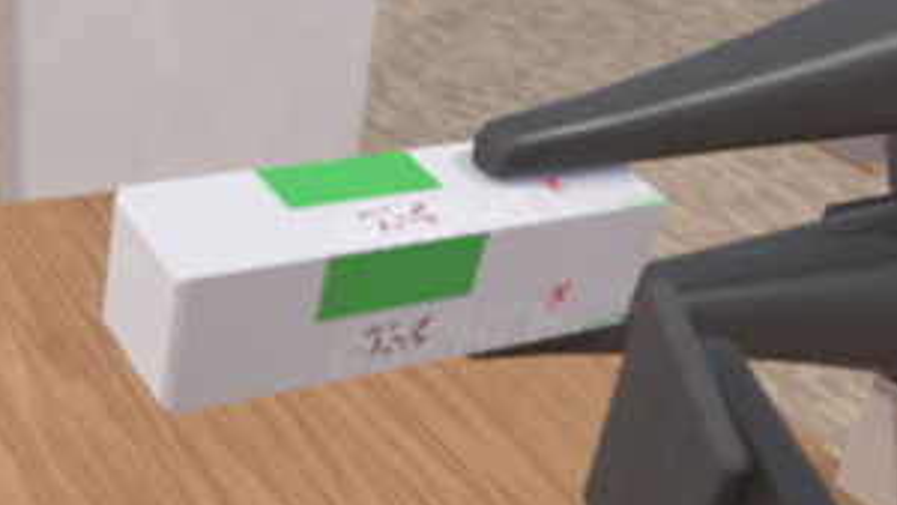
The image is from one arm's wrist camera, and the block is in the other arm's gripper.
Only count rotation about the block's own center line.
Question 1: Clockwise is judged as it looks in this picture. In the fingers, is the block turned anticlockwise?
no
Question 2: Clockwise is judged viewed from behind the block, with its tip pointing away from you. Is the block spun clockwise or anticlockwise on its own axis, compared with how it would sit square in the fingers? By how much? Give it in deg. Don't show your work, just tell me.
8° anticlockwise
